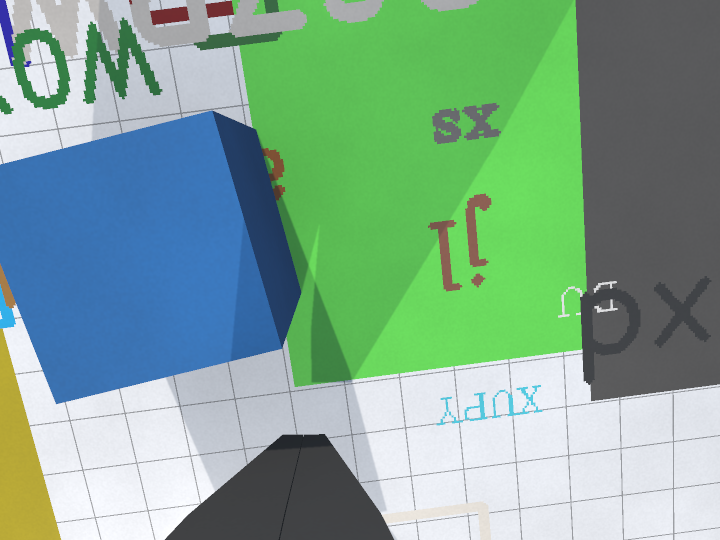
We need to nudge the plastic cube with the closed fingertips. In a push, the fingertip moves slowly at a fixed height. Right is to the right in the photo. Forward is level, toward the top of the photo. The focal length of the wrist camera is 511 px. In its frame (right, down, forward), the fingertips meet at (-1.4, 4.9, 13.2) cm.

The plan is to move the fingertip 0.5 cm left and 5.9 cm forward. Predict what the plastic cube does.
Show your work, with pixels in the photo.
The push goes from (304, 458) to (277, 228).
In the photo, it goes mostly up.
The center of mass is at (171, 246). Projected to the push's height, it's at (182, 241).
The push's line passes right of the center of mass.
Pushing up, right of the center of mass, turns it counterclockwise.
Answer: It slides, and turns counterclockwise by about 45° (seen from above).
